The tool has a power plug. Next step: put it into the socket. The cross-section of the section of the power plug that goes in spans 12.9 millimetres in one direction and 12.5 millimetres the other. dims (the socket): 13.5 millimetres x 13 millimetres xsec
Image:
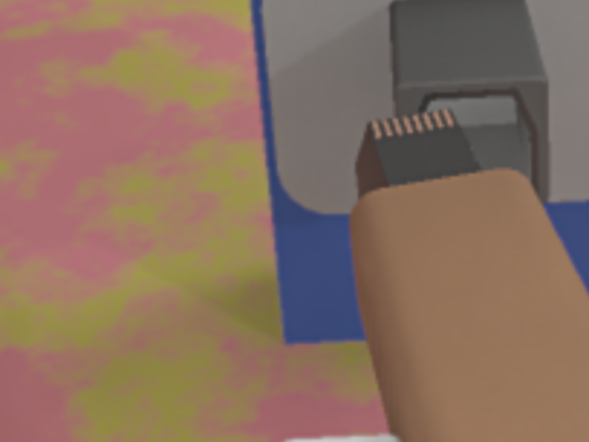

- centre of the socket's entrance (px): (473, 147)
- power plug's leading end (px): (413, 163)
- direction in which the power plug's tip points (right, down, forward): [-0.17, -0.35, 0.92]
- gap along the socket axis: 0.0086 m
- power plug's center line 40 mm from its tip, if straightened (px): (431, 421)
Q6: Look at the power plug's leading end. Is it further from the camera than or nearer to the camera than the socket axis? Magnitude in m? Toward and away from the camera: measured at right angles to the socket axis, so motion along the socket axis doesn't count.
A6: nearer, 0.0039 m
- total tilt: 9°
